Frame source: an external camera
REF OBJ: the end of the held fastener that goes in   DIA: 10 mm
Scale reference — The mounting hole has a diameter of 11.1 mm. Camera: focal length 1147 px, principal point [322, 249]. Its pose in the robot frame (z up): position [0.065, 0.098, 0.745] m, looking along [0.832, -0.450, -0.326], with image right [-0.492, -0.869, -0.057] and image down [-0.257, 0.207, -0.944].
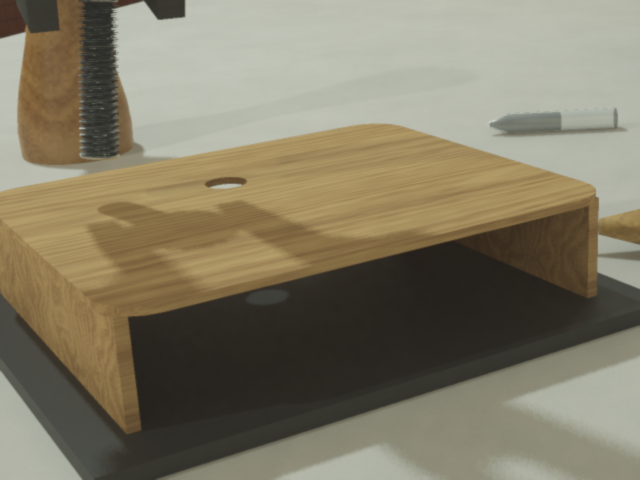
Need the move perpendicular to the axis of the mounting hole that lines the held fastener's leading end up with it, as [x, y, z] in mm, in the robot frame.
[-4.7, -31.0, 0.0]
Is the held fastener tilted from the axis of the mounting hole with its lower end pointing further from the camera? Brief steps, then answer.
If it were straight, the held fastener would be seen about 77° from end-on
It's seen about 81° from end-on
Its tail end leans 81 - 77 = 4° further from the camera, so its lower end points nearer to the camera
Answer: no
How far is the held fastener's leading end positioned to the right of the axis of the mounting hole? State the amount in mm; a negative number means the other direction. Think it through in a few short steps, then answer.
Lower end at [99, 157], mounting hole at [225, 182]
Gap along the axis ≈ 11.4 mm
Pushed straight in, it lands at [105, 201]
Its miss has a component of 121.9 px to the left
Scale that way ≈ 3.97 px/mm
Offset = 121.9 / 3.97 = 30.7 mm
Answer: -30.7
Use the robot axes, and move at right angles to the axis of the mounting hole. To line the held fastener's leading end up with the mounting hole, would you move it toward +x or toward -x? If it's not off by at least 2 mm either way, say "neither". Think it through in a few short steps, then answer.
Move to the right ≈ 30.7 mm, along [-0.35, -0.94, 0.00]
Move further from the camera ≈ 6.5 mm, along [0.94, -0.35, 0.00]
x: 30.7 × -0.35 + 6.5 × 0.94 = -4.6 mm
Answer: -x
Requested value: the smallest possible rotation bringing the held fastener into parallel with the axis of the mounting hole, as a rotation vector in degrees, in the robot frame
[-7, -2, 0]
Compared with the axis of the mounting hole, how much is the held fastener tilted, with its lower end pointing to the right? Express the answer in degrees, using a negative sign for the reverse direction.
-6
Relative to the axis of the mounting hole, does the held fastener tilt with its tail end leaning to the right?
yes
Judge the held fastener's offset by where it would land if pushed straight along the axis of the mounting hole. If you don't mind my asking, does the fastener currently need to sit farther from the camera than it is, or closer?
farther
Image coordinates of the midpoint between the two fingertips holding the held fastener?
[100, 10]
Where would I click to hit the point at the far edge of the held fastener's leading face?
[100, 153]
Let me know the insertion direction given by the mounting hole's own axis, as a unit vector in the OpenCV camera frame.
[0.06, 0.94, 0.33]
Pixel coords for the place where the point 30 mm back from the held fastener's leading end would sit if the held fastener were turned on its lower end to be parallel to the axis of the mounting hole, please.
[84, 34]
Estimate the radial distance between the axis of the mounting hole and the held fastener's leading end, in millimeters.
31.4 mm
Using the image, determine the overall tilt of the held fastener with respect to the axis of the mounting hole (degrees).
7°
